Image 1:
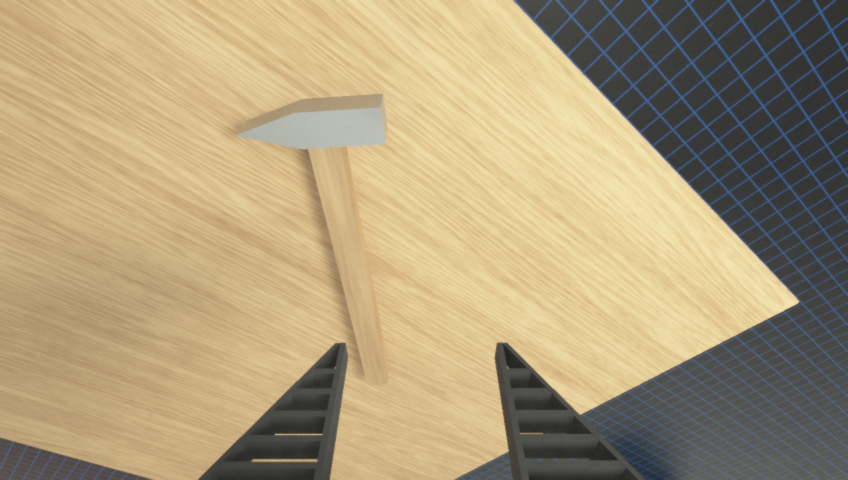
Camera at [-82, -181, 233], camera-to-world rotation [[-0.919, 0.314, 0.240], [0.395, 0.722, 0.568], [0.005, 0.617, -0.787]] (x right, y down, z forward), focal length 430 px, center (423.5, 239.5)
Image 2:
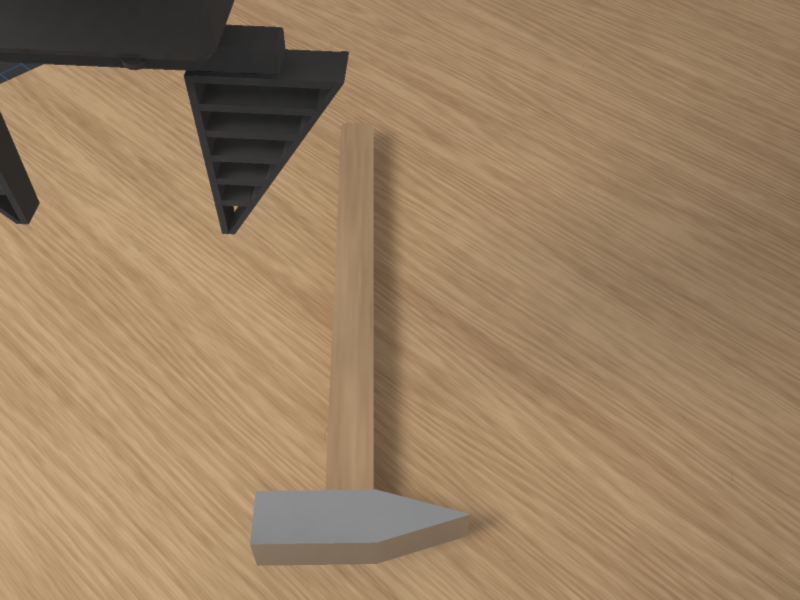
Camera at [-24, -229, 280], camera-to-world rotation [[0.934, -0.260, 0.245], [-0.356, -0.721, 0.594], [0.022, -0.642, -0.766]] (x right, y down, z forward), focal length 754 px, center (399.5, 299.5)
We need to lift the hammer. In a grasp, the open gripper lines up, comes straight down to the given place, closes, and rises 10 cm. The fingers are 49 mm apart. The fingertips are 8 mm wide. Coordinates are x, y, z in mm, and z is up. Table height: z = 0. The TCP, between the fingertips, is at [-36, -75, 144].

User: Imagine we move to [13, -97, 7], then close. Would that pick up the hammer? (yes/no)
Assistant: yes
